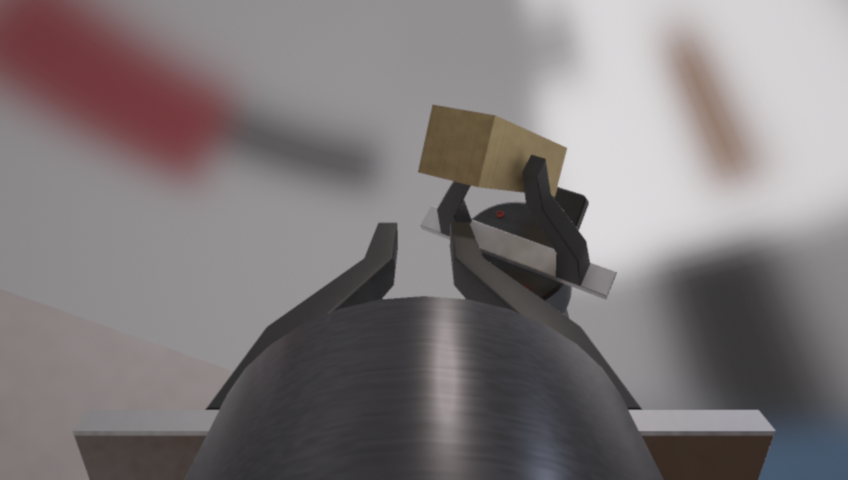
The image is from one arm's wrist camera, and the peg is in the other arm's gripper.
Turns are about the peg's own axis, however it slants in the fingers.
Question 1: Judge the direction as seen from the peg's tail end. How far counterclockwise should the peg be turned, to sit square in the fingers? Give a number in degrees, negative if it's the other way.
4

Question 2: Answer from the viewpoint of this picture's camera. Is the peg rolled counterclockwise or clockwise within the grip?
Counterclockwise

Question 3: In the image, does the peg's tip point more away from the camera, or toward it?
Toward

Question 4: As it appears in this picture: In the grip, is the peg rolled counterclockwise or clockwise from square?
Counterclockwise

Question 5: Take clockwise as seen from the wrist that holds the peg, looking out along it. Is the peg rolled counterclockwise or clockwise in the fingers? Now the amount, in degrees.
4 degrees clockwise
